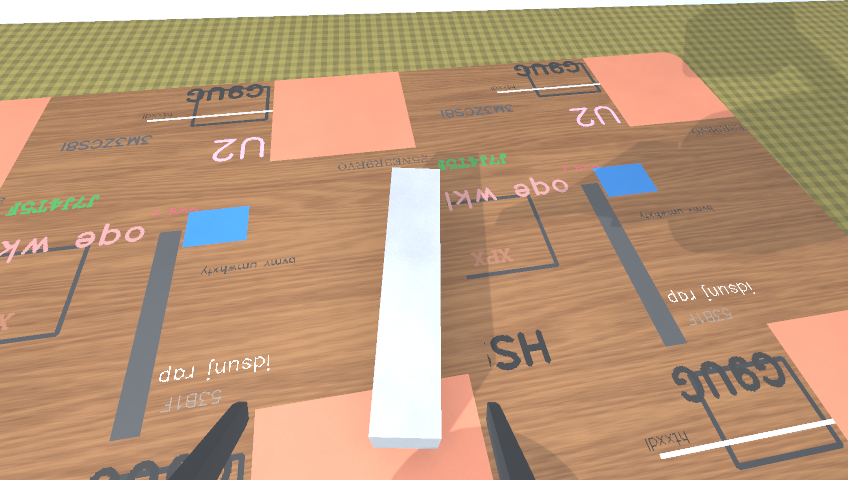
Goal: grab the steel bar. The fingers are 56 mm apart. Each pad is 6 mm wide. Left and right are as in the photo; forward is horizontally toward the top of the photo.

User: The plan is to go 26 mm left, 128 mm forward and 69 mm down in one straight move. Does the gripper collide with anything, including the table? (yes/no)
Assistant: yes
